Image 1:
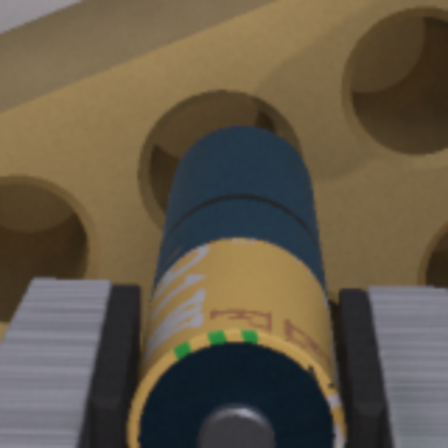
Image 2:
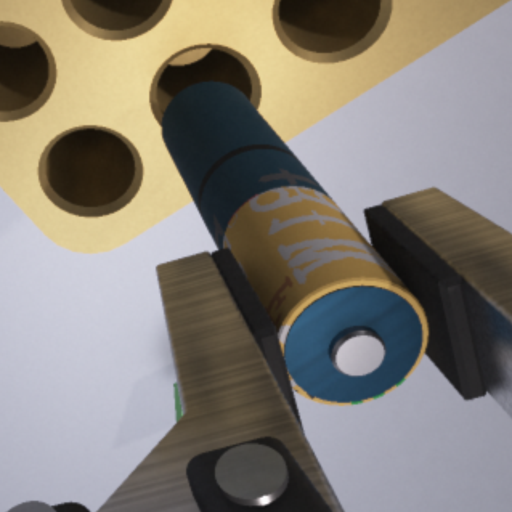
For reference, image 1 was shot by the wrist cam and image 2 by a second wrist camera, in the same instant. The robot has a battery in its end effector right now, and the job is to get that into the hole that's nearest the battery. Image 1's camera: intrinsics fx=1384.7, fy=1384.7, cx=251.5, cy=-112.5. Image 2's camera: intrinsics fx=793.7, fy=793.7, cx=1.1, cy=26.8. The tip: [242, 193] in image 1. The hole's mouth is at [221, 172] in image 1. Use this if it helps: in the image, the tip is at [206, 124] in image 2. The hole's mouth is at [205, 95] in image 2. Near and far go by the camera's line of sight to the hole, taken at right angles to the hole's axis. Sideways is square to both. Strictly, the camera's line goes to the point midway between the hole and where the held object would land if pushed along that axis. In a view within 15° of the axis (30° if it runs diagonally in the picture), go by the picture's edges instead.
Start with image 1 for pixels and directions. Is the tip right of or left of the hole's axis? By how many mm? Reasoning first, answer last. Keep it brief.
Tip at [242, 193], hole at [221, 172]
Gap along the axis ≈ 8.9 mm
Pushed straight in, it lands at [233, 168]
Its miss has a component of 12.5 px right
Scale that way ≈ 9.35 px/mm
Offset = 12.5 / 9.35 = 1.3 mm
Answer: right, 1.3 mm
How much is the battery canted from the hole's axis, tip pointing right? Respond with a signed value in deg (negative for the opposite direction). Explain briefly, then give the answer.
Tip at [242, 193]
50 mm back along its center line: [236, 437]
If it were straight, that would be at [322, 425]
The difference has a component of 85.1 px left
At about 15.44 px/mm, that's 85.1 / 15.44 = 5.5 mm
Its tail end leans asin(5.5 / 50) = 6° that way, so its tip points right
Answer: 6
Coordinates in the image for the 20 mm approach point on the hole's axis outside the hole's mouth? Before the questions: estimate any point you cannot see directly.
[240, 234]
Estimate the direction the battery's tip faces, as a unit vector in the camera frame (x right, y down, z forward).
[0.00, -0.10, 1.00]
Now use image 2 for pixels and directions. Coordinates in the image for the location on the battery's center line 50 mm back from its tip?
[353, 346]
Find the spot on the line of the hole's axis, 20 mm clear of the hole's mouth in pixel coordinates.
[228, 155]
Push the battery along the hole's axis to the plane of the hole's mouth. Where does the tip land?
[197, 99]
